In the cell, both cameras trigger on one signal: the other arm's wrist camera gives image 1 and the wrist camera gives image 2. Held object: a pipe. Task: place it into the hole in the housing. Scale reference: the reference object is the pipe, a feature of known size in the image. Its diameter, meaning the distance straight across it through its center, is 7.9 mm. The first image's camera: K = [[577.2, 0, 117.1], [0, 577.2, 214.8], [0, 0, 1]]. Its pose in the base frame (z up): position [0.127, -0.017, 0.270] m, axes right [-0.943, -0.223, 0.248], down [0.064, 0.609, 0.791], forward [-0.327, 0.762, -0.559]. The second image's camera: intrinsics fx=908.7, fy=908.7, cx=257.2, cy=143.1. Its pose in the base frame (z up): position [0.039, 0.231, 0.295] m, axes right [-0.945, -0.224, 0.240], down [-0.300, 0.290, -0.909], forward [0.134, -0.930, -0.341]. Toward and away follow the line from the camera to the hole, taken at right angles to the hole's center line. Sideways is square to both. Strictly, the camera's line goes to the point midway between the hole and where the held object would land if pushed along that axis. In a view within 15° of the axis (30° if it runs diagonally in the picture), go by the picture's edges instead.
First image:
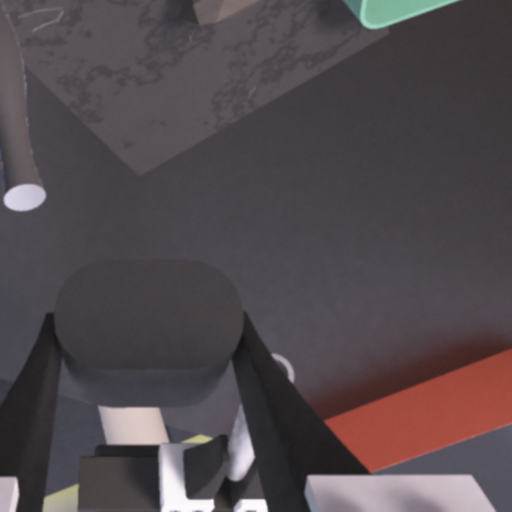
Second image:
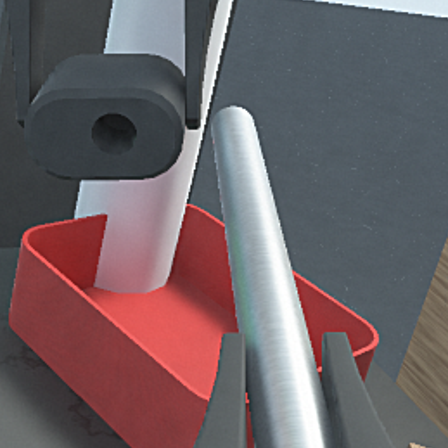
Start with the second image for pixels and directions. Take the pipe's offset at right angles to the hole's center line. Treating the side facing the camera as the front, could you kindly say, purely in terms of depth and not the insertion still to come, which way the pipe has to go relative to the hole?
Toward the back
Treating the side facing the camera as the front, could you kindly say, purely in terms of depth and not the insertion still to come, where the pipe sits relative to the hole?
In front of it
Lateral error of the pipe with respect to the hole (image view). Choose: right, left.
Right
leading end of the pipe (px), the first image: [272, 373]
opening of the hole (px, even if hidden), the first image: [156, 363]
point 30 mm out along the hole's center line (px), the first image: [151, 406]
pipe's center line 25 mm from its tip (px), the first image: [258, 408]
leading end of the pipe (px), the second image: [232, 126]
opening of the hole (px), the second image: [114, 134]
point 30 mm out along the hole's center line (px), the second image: [88, 207]
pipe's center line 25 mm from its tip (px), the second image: [244, 185]
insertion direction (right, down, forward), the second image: [-0.01, -0.38, 0.92]
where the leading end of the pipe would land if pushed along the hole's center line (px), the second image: [232, 124]
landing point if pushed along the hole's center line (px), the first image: [273, 371]
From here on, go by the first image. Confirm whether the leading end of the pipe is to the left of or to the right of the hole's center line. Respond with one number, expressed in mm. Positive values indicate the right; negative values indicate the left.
20.4
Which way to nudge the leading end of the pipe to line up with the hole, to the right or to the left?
left
